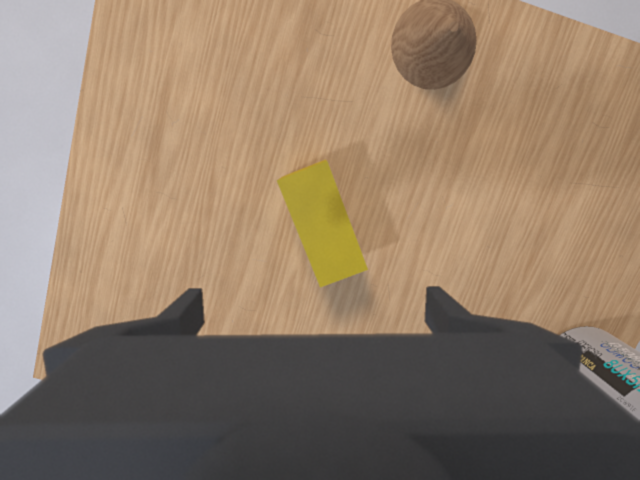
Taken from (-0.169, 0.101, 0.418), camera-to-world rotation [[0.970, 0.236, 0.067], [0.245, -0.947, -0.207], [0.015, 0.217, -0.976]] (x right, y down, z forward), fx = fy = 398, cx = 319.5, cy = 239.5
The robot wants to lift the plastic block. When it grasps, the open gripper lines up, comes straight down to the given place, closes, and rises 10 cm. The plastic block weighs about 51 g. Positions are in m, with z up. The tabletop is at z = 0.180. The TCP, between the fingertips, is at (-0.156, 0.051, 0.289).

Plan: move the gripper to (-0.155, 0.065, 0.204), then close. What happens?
It's held firmly, and lifts cleanly.

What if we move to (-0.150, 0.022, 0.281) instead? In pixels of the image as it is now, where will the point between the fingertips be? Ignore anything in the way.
(312, 373)
